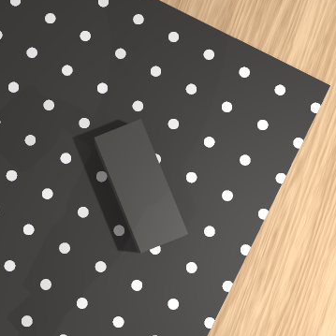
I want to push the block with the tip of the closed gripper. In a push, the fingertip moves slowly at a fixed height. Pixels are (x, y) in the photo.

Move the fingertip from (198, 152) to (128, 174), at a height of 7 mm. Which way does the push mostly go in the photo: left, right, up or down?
left

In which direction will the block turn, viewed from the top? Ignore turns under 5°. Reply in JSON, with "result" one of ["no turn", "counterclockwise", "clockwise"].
{"result": "counterclockwise"}
